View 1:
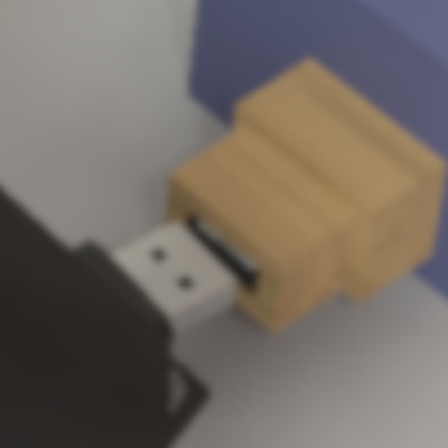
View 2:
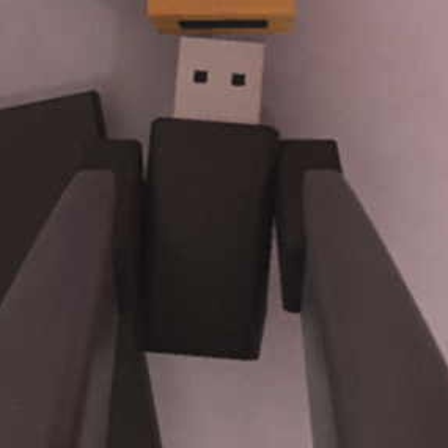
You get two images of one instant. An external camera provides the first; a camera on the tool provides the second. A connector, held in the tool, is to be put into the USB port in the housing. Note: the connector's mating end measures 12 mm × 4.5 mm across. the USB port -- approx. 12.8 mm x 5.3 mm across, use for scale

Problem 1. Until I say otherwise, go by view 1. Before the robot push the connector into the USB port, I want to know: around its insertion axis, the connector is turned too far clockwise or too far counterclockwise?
Too far clockwise
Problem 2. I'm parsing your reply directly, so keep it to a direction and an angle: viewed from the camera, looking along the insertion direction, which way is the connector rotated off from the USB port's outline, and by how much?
clockwise 4°
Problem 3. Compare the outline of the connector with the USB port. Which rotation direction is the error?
Clockwise
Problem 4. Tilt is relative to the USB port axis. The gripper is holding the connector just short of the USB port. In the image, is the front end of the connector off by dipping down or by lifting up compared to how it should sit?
down
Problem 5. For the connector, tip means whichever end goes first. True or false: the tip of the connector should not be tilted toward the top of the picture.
False
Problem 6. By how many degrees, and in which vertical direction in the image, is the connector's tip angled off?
4° down
